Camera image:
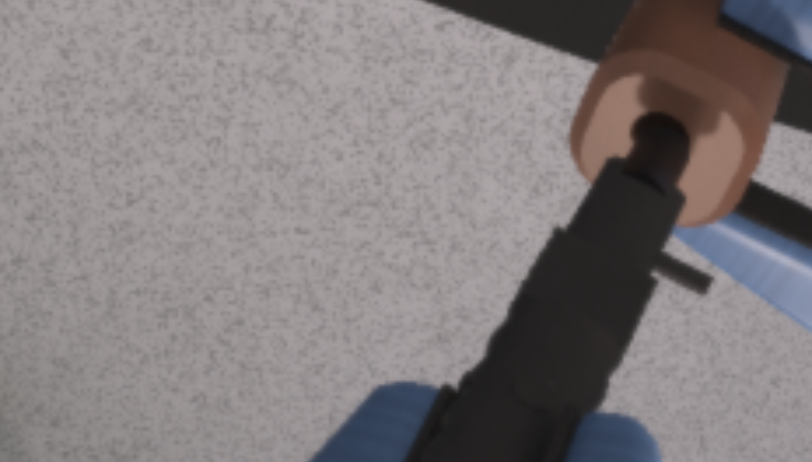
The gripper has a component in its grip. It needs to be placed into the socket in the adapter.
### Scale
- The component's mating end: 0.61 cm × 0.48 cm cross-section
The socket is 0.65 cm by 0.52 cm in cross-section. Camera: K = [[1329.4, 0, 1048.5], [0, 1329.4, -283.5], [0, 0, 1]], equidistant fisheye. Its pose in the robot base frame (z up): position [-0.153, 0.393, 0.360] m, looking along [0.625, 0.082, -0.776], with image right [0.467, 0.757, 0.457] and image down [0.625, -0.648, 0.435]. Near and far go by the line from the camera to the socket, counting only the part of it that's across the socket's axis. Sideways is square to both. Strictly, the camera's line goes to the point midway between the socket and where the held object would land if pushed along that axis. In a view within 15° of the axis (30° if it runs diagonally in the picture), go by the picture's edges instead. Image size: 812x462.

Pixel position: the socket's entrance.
[660, 138]

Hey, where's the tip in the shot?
[663, 148]

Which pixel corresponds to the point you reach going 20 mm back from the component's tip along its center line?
[608, 251]

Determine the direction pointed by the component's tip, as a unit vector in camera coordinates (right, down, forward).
[0.01, -0.21, 0.98]

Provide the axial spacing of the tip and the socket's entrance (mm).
0.3

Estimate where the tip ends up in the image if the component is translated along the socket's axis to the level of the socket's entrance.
[664, 146]

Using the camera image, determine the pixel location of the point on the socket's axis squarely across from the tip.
[659, 139]

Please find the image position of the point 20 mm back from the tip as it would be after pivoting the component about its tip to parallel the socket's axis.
[616, 259]

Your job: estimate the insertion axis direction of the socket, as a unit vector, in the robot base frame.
[0.44, 0.23, -0.87]

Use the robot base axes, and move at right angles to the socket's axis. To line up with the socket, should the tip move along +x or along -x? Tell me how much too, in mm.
1.0 mm -x

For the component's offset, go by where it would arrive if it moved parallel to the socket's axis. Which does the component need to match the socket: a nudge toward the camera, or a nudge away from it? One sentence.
It needs a nudge toward the camera.

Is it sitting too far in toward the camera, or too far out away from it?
Too far out away from it

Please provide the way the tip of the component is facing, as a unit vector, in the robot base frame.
[0.49, 0.23, -0.84]

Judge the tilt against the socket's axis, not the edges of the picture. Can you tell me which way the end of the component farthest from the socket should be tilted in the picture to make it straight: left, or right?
Right

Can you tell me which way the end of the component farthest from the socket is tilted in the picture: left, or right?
Left

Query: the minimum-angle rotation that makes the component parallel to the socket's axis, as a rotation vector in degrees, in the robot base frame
[0, 3, 1]

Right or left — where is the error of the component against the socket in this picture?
Right

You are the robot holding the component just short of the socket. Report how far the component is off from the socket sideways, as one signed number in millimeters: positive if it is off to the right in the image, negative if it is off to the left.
+0.8 mm
